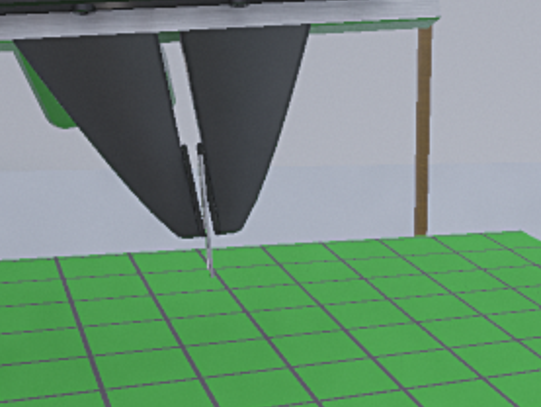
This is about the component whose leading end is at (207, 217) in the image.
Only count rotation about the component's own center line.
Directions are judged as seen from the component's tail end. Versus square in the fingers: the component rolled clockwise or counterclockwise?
Counterclockwise
